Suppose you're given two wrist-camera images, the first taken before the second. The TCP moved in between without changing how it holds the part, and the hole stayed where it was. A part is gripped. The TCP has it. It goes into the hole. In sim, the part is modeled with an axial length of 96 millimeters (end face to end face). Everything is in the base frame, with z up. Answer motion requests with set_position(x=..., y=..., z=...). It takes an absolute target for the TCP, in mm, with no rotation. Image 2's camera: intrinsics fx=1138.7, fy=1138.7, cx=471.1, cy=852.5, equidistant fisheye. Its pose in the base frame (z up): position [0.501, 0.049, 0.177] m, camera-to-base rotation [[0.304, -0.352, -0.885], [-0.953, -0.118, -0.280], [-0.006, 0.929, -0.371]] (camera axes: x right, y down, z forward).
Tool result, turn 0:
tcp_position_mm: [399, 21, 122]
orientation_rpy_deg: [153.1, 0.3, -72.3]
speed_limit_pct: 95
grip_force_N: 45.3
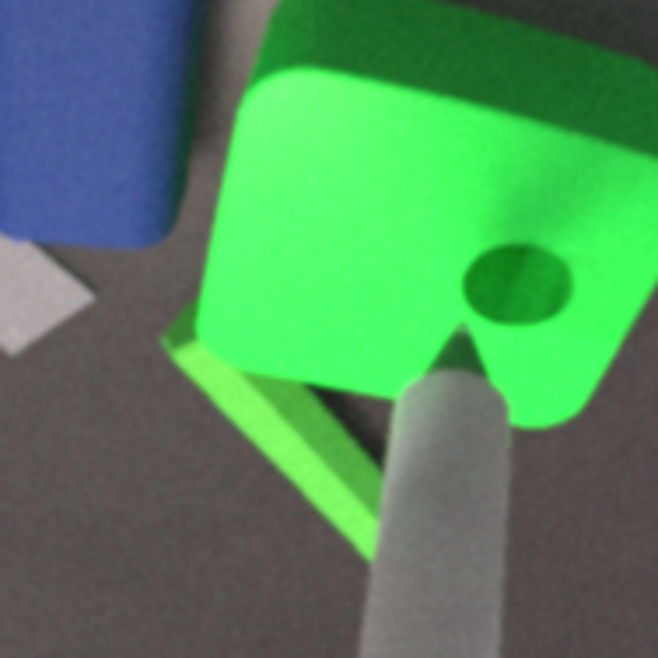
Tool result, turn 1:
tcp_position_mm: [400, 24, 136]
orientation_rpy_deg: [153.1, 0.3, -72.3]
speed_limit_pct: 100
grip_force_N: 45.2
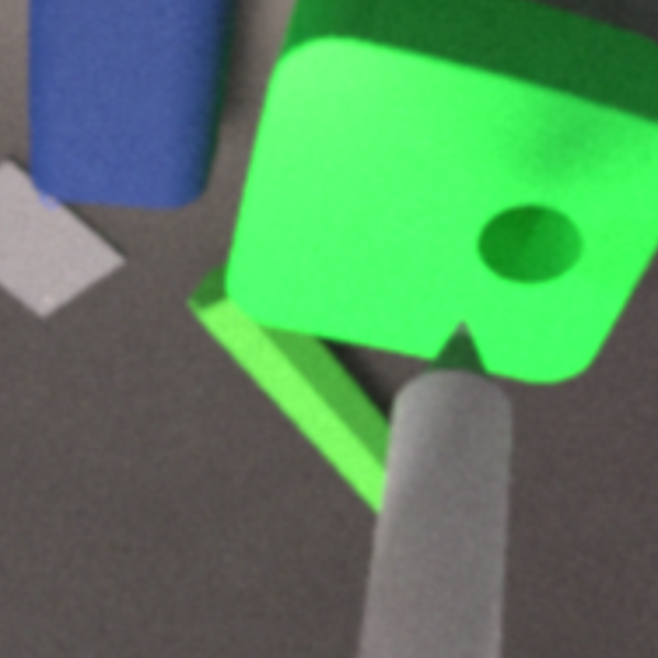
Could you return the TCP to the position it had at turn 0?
set_position(x=399, y=21, z=122)

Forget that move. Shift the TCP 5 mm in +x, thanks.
set_position(x=405, y=24, z=136)
